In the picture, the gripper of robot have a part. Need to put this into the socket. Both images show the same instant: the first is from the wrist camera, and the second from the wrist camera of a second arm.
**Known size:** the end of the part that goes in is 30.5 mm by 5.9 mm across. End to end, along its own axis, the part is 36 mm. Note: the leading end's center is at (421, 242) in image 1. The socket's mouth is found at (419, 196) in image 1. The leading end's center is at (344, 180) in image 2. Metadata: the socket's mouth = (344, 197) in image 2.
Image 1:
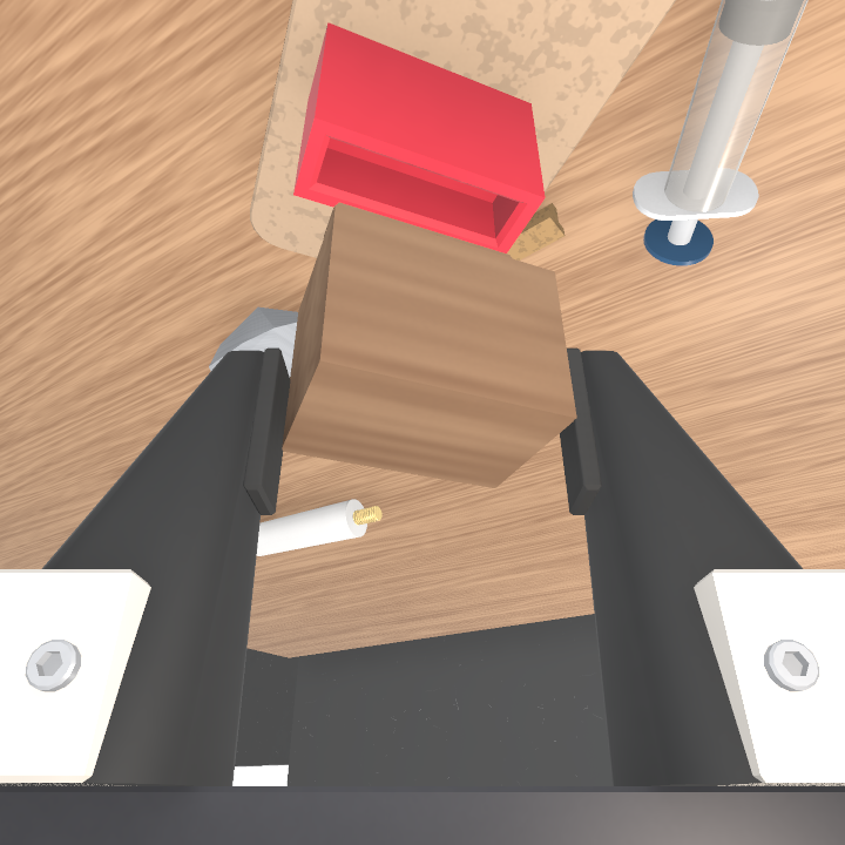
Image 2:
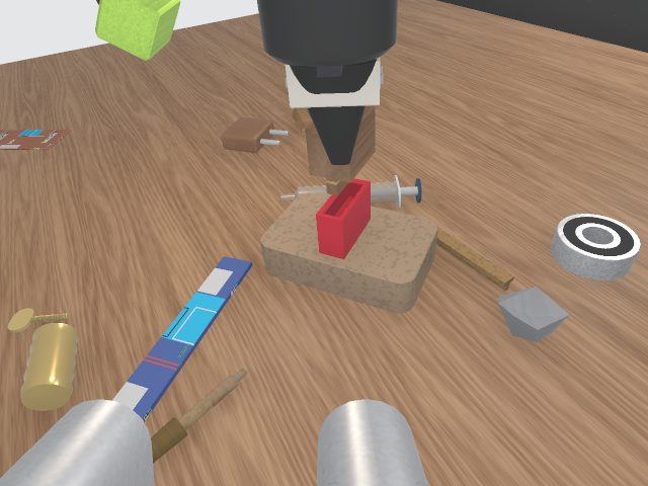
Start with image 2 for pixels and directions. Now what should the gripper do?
It's lined up and straight, so push it straight in.
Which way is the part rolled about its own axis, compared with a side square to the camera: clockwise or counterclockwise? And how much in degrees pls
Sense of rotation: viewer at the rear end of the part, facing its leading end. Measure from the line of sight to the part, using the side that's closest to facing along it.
25 degrees clockwise
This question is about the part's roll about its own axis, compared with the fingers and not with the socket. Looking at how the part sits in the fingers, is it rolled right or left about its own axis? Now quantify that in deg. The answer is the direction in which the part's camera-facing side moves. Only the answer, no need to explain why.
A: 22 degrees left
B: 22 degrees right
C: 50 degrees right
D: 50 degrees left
A
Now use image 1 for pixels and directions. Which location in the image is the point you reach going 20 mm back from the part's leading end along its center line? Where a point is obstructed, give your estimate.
(422, 340)
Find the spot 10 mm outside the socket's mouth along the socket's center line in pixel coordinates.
(419, 238)
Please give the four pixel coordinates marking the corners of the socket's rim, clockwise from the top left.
(329, 141), (519, 206), (495, 242), (315, 186)
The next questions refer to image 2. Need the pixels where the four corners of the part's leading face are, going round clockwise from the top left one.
(350, 166), (359, 168), (337, 195), (327, 193)
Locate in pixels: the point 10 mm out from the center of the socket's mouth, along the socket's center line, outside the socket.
(343, 181)
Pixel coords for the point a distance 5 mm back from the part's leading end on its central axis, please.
(343, 172)
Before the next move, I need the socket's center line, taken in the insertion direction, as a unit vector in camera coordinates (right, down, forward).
[0.06, 0.77, 0.63]
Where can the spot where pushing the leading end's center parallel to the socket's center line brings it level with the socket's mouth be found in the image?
(345, 196)
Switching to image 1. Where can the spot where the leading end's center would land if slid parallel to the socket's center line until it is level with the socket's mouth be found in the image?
(421, 198)
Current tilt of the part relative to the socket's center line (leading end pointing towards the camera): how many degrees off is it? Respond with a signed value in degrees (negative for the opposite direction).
0
